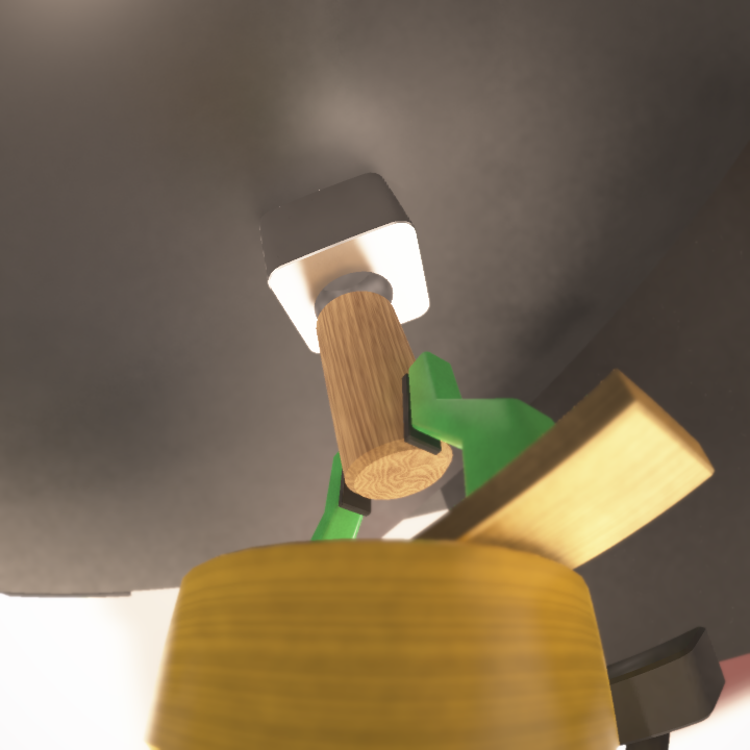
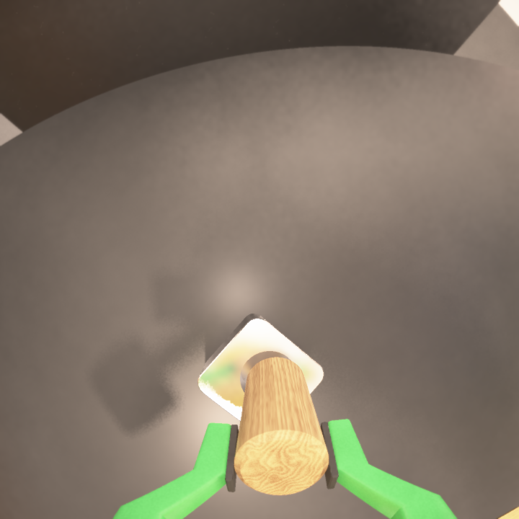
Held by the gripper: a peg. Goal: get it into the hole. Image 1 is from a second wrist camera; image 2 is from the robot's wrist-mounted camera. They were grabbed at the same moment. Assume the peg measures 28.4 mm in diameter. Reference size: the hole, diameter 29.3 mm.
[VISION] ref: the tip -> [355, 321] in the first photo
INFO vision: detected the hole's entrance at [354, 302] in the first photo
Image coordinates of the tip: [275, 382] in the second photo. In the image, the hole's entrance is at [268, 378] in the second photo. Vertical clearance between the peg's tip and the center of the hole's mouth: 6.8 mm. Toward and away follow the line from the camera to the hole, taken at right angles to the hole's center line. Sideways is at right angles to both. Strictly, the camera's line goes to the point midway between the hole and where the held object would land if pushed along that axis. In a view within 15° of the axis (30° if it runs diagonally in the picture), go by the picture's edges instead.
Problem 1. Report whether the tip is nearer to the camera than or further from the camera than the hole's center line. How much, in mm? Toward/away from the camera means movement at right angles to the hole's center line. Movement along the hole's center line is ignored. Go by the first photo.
Further, 2 mm

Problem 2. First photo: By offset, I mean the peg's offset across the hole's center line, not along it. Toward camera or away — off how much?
2 mm away from the camera.
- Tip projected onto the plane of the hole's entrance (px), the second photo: [273, 378]
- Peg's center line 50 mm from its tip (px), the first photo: [389, 437]
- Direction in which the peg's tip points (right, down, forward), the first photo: [-0.22, -0.71, 0.67]
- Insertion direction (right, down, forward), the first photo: [-0.29, -0.80, 0.53]
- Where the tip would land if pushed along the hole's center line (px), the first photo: [350, 307]
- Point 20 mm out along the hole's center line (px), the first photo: [370, 345]
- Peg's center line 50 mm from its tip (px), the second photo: [280, 445]
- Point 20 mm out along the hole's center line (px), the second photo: [273, 391]

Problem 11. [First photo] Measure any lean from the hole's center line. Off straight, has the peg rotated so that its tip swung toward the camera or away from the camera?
Away from the camera

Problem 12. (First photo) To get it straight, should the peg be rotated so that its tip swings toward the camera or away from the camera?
Toward the camera

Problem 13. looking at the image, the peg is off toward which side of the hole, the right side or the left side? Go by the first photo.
the left side

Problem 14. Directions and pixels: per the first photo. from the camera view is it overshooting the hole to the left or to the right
to the left

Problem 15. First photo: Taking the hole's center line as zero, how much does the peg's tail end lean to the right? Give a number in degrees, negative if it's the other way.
-2

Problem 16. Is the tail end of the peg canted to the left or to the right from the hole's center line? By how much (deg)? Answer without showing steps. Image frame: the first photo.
Left, 2°

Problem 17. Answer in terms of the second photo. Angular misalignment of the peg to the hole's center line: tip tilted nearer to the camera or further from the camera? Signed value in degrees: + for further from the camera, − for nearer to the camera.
-6

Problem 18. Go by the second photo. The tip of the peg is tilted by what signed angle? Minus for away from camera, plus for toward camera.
+6°
